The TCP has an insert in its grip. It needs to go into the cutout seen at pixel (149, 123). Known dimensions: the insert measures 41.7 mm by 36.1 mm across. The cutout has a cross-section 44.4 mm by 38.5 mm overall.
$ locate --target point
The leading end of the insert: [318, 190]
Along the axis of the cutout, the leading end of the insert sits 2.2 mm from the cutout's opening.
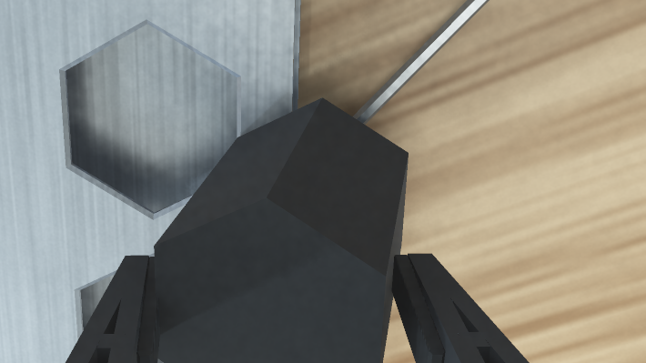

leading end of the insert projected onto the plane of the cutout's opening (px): [319, 186]
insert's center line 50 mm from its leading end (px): [269, 308]
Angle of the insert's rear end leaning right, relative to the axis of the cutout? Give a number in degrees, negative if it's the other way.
-6
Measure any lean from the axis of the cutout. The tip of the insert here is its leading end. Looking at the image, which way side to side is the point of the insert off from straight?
Right
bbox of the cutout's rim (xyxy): [64, 30, 236, 210]
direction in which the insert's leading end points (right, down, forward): [0.30, -0.31, 0.90]
